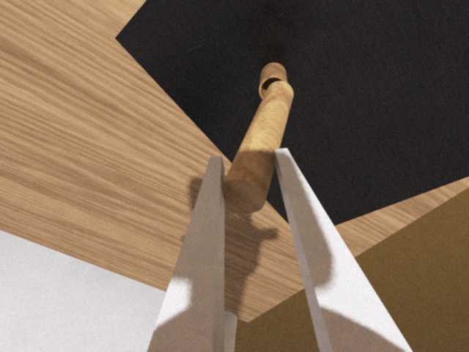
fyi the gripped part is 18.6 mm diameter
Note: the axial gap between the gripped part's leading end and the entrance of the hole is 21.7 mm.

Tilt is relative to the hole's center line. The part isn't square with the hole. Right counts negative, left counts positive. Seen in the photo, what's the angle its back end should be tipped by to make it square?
-9°
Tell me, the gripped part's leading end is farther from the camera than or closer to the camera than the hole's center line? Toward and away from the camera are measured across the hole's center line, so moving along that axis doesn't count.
closer
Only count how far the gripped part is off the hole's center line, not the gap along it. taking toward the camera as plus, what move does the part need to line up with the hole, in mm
-4.6 mm
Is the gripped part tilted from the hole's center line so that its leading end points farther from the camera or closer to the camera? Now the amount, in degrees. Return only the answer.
0 degrees
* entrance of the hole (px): [273, 90]
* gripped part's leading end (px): [279, 94]
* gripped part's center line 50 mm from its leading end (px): [266, 130]
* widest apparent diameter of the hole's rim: 25 px
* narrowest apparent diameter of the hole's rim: 24 px
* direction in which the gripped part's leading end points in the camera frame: [0.27, -0.62, 0.73]
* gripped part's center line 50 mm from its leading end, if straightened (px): [281, 130]
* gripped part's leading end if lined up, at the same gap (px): [273, 101]
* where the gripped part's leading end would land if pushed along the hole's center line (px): [279, 83]
